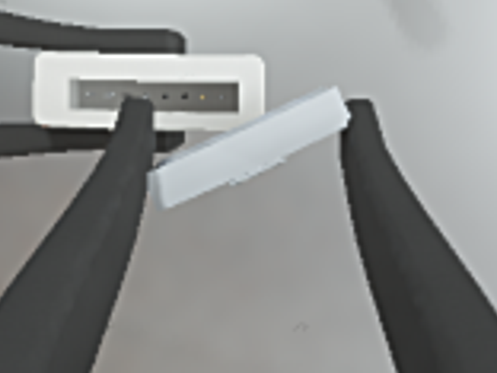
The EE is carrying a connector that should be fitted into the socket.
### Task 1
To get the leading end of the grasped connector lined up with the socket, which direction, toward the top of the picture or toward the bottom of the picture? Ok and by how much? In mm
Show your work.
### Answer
Leading end at x=247, y=139, socket at x=152, y=97
Gap along the axis ≈ 6.4 mm
Pushed straight in, it lands at x=247, y=137
Its miss has a component of 39.6 px toward the bottom of the picture
Scale that way ≈ 4.65 px/mm
Offset = 39.6 / 4.65 = 8.5 mm
Answer: up, 8.5 mm
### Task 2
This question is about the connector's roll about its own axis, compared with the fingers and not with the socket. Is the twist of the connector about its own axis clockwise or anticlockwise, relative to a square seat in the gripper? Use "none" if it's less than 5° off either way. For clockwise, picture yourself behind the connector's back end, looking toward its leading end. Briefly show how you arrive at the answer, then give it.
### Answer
Across its leading end, its midline runs from x=166, y=175 to x=328, y=101
Square in the fingers, that would run from x=158, y=138 to x=336, y=139
So it's rolled about 25° anticlockwise
Answer: anticlockwise
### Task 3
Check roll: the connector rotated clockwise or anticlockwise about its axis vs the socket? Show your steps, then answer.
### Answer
Across its leading end, its midline runs from x=166, y=175 to x=328, y=101
Matched to the socket, that would run from x=158, y=138 to x=336, y=139
So it's rolled about 25° anticlockwise
Answer: anticlockwise
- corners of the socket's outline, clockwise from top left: x=68, y=78, x=239, y=82, x=239, y=114, x=68, y=110
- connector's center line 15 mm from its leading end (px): x=247, y=146
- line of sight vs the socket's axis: 7°
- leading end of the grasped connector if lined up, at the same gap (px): x=149, y=98
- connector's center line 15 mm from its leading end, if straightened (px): x=247, y=146
